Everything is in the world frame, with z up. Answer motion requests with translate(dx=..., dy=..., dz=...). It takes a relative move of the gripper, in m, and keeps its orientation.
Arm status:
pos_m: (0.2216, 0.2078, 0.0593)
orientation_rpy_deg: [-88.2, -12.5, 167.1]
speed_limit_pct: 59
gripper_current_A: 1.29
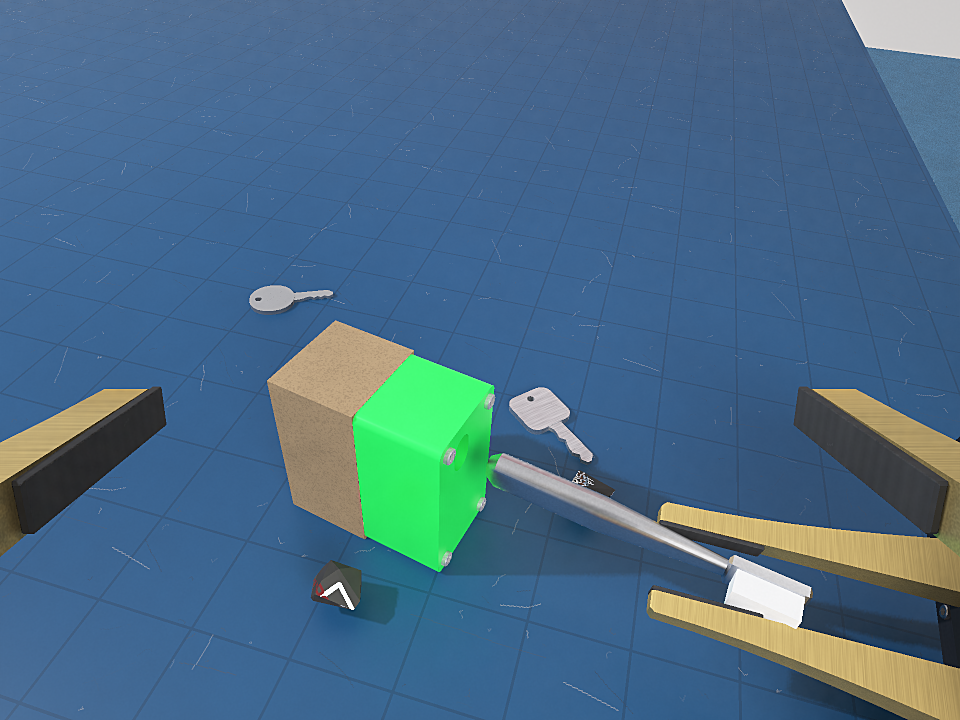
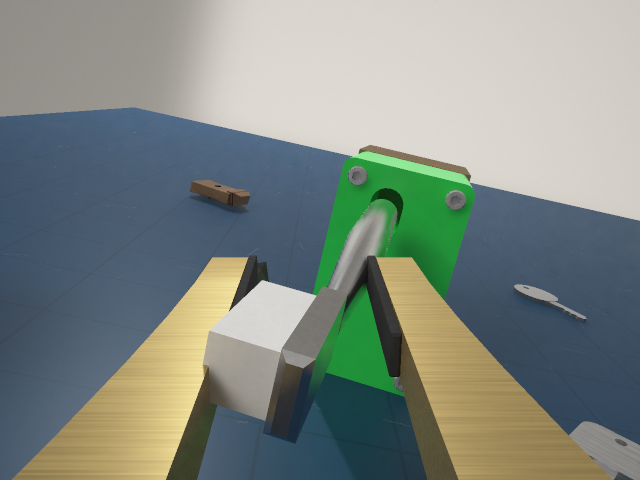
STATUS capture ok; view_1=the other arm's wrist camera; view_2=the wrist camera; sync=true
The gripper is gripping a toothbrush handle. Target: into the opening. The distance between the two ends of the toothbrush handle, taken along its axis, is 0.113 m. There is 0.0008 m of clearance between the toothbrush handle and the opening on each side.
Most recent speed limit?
59%

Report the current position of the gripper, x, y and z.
(0.2216, 0.2078, 0.0593)
